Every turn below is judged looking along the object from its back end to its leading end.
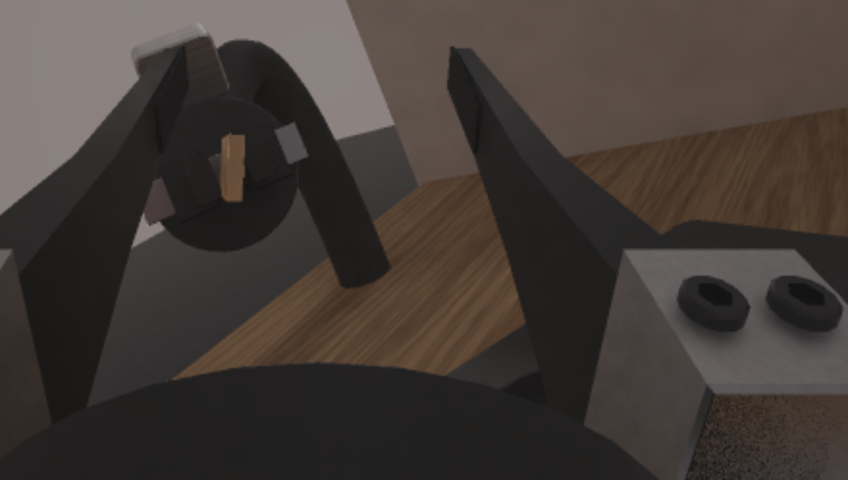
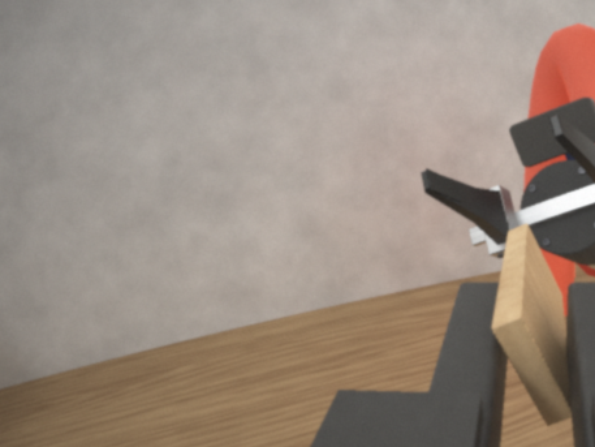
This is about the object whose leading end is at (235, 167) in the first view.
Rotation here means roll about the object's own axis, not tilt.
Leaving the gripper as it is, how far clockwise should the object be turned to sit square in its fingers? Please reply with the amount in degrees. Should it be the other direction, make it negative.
25

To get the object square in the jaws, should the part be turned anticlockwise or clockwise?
clockwise
